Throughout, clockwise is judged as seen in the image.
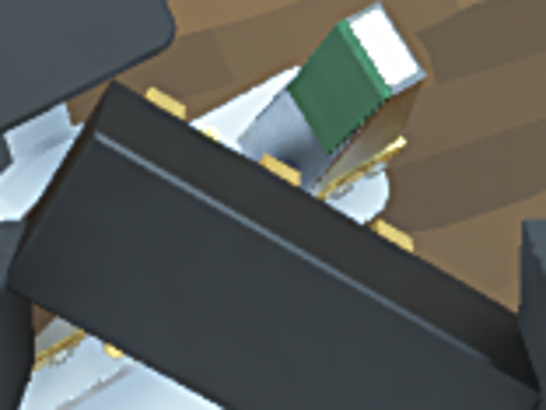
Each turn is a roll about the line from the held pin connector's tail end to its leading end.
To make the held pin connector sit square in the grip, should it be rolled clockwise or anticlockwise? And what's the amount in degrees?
31° anticlockwise
